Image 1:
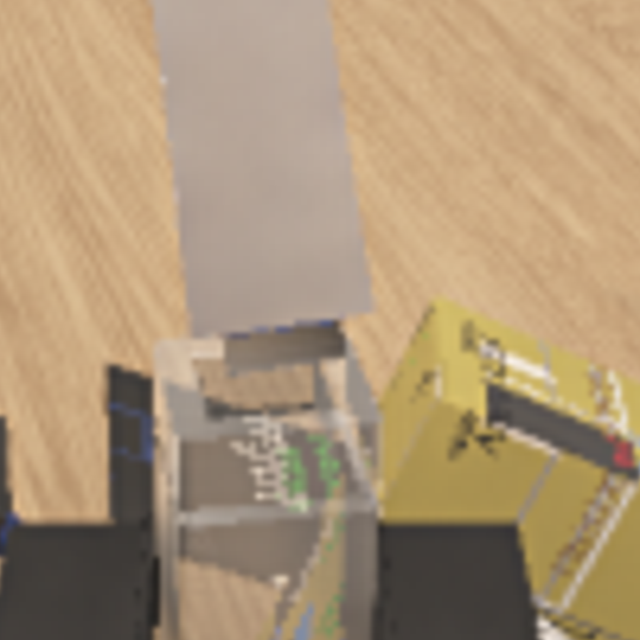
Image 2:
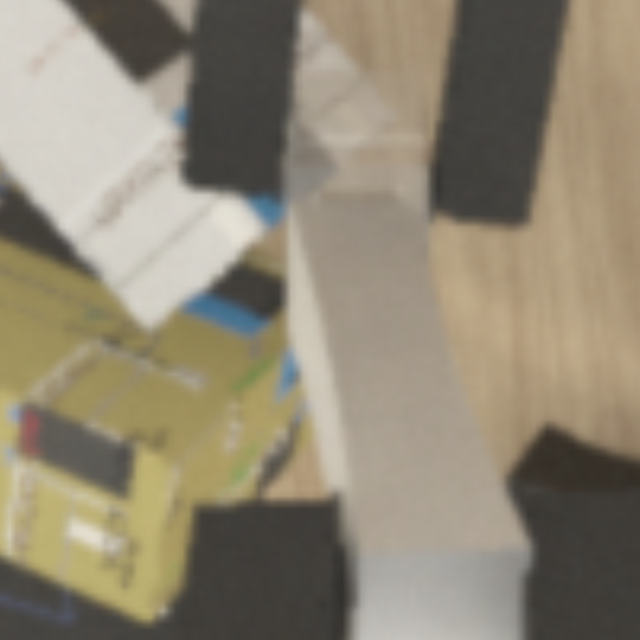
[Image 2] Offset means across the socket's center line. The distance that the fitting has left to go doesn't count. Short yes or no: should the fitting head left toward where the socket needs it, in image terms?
No
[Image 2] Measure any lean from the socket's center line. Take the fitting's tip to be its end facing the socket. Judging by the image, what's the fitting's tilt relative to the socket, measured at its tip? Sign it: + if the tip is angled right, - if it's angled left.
-7°
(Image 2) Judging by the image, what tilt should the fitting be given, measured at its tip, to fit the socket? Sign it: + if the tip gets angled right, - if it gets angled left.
7°
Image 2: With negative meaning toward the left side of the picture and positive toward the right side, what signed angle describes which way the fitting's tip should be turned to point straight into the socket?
+7°
